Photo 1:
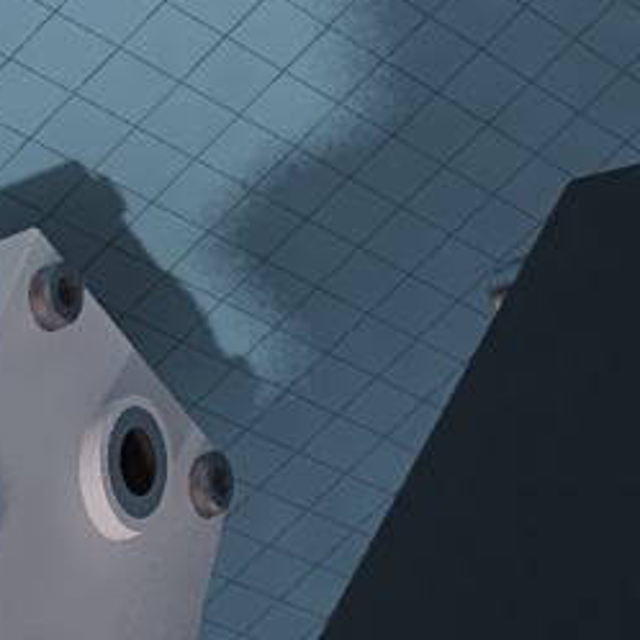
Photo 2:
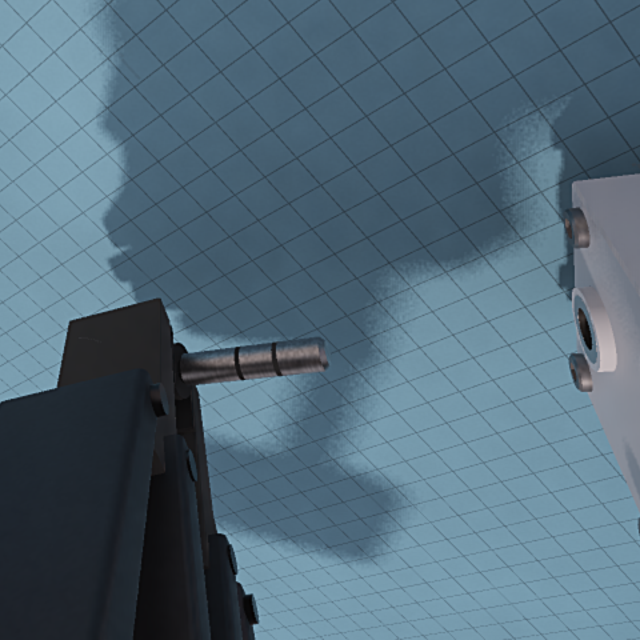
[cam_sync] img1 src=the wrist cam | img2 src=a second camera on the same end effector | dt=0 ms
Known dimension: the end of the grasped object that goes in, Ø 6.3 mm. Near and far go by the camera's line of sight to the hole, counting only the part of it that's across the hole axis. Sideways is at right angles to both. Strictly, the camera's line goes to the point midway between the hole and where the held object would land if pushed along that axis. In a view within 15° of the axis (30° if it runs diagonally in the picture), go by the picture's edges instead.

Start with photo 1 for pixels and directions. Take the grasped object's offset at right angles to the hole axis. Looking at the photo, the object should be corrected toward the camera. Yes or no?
No
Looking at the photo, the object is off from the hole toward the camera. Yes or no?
Yes
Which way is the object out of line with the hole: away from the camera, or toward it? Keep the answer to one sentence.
It is out of line toward the camera.
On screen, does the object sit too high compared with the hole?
Yes
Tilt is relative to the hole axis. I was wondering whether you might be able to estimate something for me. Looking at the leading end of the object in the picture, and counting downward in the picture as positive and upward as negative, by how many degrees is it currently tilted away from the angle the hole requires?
+5°
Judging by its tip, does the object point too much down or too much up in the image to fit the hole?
down
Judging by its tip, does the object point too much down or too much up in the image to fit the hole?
down
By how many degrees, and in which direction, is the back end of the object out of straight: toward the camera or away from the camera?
4°, toward the camera
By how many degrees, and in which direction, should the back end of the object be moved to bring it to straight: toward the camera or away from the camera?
4°, away from the camera
